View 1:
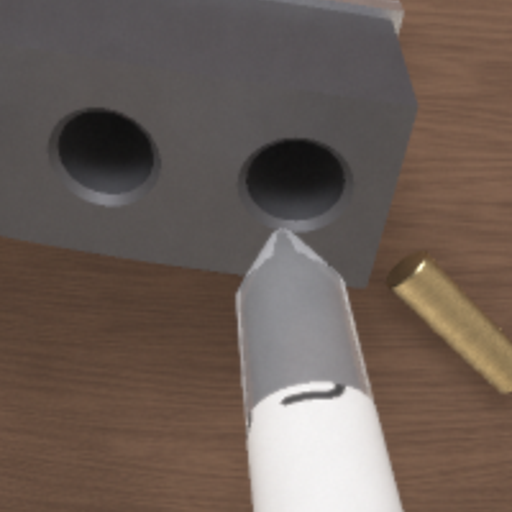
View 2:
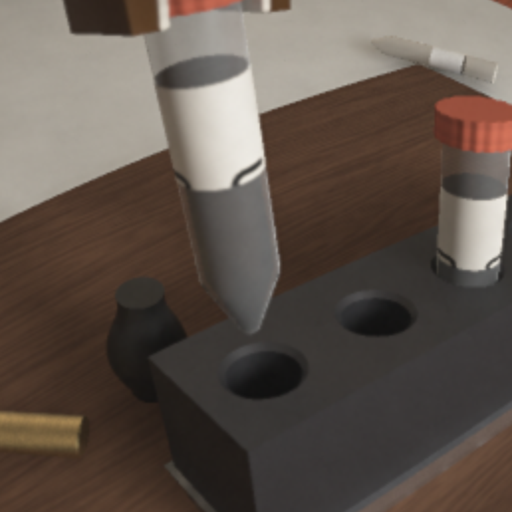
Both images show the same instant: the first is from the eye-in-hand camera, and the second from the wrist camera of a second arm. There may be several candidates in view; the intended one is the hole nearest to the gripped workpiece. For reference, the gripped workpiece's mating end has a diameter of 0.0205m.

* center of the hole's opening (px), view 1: (295, 187)
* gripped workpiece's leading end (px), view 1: (282, 239)
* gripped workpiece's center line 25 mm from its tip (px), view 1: (295, 323)
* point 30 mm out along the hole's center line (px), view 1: (297, 284)
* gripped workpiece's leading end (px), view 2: (250, 327)
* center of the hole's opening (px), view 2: (262, 369)
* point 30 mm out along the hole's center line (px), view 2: (252, 273)
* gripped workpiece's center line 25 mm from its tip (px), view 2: (235, 251)
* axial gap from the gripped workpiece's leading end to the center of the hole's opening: 9 mm
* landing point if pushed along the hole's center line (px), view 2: (253, 355)
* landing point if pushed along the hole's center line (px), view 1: (282, 211)

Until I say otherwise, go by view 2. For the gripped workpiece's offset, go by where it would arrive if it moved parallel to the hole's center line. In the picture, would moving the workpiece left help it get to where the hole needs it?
No

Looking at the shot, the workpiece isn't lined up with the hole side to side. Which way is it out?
Left

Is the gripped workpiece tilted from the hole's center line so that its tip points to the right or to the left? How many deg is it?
2.9 deg right

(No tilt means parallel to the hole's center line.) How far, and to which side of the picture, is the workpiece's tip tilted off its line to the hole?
2.9° to the right

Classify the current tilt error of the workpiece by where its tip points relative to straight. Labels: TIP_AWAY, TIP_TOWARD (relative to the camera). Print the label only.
TIP_AWAY

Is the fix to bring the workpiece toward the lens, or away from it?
Toward the lens, 7 mm.

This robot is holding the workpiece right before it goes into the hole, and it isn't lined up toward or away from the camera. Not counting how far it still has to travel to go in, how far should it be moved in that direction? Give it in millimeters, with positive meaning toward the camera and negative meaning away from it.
+7 mm

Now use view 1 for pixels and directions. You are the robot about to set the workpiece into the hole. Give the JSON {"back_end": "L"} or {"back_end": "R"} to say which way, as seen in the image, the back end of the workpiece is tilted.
{"back_end": "R"}

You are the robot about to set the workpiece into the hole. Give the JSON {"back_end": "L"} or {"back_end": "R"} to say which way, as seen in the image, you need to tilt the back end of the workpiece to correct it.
{"back_end": "L"}
